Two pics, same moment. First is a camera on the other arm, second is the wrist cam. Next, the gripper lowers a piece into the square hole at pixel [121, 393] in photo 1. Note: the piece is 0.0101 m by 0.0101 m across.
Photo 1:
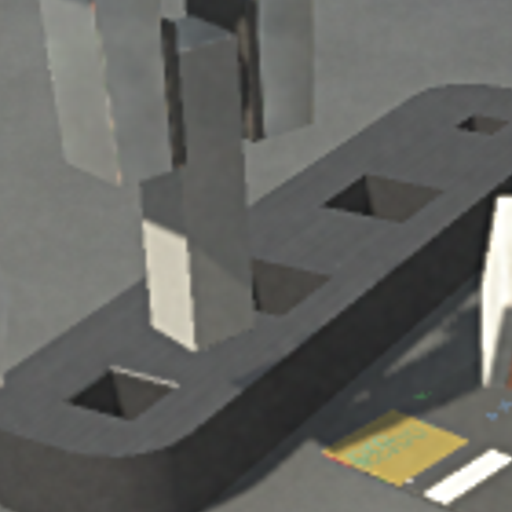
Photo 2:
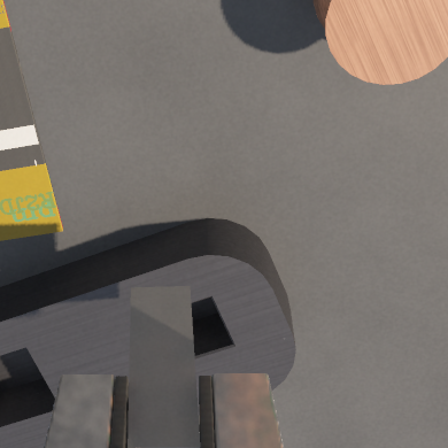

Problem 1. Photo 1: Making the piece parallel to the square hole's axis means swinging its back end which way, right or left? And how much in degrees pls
1 degree right
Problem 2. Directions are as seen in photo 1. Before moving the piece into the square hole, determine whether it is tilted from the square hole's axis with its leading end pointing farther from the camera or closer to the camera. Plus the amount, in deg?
2 degrees farther
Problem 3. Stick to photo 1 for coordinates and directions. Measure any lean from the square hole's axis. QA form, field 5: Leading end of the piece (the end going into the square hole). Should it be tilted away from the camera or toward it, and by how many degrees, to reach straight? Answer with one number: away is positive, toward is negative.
-2°
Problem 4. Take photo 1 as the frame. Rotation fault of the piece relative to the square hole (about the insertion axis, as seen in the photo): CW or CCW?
CW
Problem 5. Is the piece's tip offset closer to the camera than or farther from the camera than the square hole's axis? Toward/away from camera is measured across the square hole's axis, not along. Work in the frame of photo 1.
Closer
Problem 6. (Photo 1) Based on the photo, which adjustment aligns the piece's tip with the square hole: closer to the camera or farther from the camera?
Farther
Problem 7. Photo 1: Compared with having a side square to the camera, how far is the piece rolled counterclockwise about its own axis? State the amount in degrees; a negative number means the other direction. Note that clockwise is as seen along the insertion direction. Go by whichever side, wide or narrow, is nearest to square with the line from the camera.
34
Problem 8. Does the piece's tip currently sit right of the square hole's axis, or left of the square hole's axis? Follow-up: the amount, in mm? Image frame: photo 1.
12.2 mm right
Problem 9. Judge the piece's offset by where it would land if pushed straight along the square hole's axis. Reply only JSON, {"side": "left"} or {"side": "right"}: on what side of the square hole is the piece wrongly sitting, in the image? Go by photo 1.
{"side": "right"}
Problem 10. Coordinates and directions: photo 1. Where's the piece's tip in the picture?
(203, 328)
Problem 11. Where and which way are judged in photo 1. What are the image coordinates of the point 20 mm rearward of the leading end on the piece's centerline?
(193, 196)
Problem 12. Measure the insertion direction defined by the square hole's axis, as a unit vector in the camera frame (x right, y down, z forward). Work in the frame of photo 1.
[0.02, 0.89, 0.46]
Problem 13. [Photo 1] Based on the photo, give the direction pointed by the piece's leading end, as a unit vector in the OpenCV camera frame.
[0.04, 0.87, 0.49]
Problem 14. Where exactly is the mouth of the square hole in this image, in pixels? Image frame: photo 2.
(193, 331)
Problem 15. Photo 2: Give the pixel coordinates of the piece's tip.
(161, 310)
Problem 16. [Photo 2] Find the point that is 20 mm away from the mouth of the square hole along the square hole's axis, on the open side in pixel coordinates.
(193, 396)
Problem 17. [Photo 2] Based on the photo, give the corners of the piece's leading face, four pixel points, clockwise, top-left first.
(130, 286), (190, 285), (191, 334), (133, 335)
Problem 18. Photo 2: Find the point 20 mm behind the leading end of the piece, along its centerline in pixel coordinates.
(162, 379)
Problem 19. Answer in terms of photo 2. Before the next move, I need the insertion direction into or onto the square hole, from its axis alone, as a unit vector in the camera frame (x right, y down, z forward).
[0.11, -0.50, 0.86]
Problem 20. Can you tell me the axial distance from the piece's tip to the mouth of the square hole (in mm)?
14.1
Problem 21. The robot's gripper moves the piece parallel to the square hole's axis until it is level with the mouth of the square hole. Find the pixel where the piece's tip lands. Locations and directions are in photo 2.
(162, 268)
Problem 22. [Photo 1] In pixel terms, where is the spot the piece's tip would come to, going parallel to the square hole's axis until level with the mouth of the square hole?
(208, 417)
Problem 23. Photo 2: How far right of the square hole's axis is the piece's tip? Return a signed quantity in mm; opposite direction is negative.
-5.9
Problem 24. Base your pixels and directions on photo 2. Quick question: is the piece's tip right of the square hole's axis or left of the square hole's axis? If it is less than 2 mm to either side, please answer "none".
Left
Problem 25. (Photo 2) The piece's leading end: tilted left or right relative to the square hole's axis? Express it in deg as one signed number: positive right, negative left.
-2
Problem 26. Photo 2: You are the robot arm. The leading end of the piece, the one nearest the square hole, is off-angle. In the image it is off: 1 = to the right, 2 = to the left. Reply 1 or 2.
2
